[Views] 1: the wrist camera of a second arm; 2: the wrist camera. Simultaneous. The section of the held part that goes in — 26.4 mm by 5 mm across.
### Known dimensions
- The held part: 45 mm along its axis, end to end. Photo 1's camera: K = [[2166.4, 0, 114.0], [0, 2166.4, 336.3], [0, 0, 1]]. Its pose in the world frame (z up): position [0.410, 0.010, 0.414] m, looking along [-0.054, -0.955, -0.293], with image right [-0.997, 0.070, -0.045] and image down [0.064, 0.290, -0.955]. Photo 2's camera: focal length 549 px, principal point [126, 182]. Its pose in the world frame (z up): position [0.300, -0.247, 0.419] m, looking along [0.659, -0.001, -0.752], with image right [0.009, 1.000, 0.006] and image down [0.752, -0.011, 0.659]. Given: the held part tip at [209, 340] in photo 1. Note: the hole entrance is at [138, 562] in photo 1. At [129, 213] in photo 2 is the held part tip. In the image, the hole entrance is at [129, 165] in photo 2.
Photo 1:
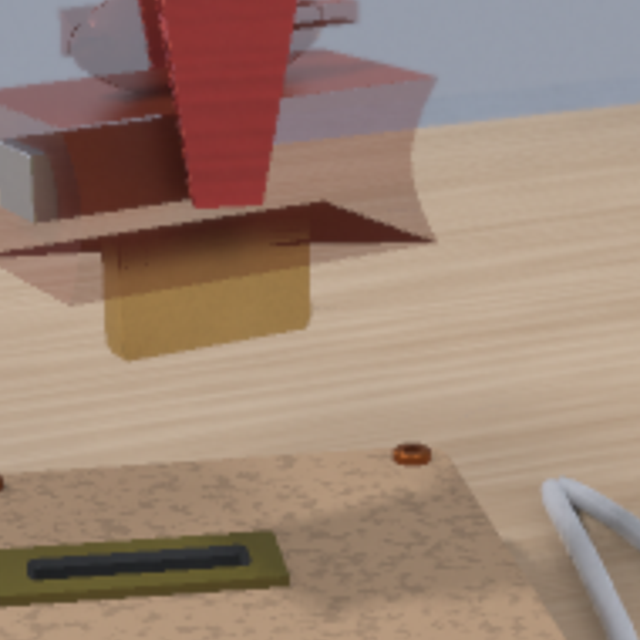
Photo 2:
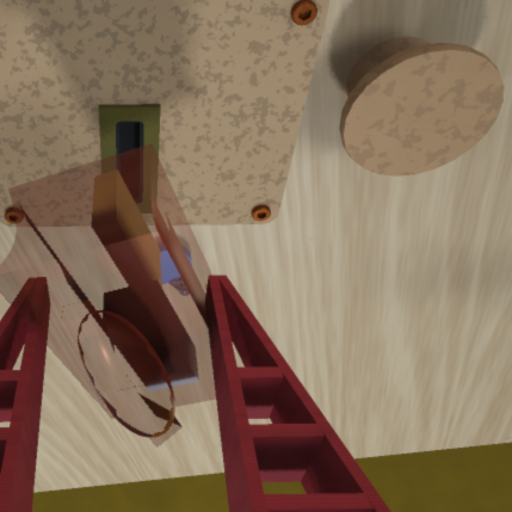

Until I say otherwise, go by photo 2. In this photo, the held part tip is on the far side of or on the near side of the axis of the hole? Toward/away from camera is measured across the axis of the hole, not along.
Near side
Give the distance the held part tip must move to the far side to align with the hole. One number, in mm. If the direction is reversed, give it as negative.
+10.1
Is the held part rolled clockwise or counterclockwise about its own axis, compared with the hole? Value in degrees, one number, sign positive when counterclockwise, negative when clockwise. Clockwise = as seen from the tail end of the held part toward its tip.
+21
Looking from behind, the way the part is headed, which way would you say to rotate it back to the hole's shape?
Clockwise.
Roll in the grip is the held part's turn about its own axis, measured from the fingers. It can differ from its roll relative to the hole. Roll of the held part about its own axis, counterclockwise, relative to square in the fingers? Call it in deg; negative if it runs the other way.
+21
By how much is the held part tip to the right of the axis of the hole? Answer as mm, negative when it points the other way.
-0.3
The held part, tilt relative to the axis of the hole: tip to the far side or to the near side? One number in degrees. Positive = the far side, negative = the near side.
0
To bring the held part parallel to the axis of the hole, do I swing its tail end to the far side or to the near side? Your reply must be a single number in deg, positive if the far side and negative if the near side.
0
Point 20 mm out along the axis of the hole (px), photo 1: [132, 414]
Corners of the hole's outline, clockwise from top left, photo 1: [34, 561], [239, 547], [244, 563], [35, 577]
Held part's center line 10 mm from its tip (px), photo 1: [207, 262]
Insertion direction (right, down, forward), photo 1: [0.05, 0.96, 0.29]
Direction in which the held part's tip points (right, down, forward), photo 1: [0.05, 0.96, 0.29]
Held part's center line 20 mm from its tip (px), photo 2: [129, 287]
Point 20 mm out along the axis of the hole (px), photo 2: [130, 217]
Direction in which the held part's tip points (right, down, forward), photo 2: [0.00, -0.66, 0.75]
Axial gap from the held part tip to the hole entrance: 29.0 mm
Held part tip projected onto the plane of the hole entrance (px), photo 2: [128, 134]
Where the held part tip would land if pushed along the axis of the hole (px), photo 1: [217, 555]
